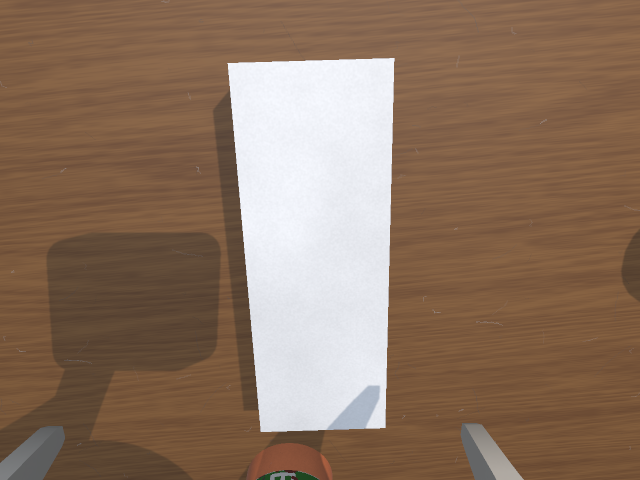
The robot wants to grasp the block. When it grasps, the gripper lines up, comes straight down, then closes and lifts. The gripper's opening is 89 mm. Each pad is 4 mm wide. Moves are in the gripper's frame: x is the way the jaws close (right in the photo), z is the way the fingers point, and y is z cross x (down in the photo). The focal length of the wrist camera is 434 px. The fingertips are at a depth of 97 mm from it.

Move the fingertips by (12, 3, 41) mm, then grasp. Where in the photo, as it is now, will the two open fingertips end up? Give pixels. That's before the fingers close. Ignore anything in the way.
(176, 342) and (458, 341)

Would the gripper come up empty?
Yes.
